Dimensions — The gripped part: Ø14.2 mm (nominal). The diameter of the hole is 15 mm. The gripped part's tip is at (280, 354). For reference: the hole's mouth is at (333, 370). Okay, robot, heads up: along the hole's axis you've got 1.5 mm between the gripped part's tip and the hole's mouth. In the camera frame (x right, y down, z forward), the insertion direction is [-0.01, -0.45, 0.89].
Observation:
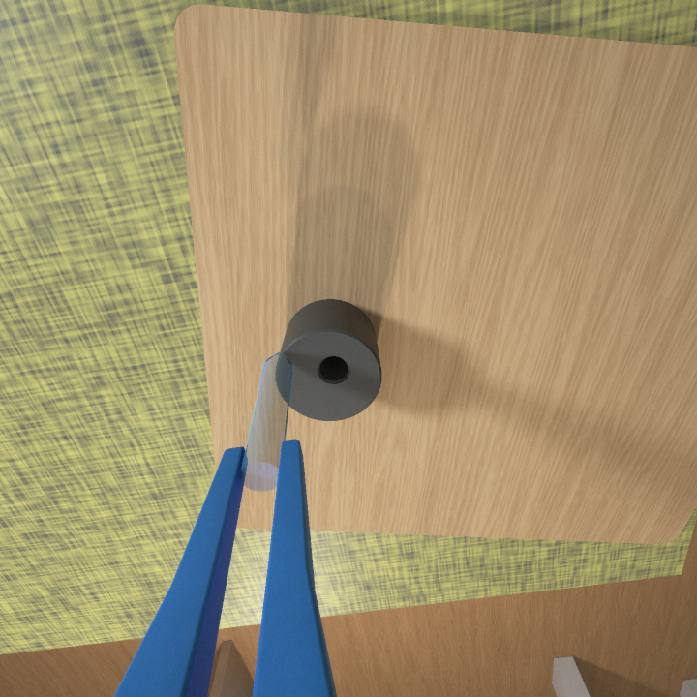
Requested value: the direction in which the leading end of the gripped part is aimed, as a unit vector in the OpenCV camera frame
[-0.06, -0.50, 0.87]

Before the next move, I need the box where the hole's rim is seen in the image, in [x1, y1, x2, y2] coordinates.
[319, 357, 347, 382]

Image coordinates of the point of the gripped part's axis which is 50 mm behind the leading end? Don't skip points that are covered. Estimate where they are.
(270, 416)

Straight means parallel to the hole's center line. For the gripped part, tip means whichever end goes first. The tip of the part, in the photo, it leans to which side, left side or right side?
left

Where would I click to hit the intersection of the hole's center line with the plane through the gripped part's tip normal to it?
(333, 371)

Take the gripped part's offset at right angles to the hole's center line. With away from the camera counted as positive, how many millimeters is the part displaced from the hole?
-5.1 mm

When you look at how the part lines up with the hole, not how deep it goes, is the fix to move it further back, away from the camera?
Yes

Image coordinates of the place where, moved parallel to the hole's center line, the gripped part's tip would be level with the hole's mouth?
(280, 353)

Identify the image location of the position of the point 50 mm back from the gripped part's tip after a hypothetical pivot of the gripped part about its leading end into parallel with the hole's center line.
(264, 411)

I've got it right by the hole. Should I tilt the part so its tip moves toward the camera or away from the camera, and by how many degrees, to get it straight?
Tip away from the camera, 2°
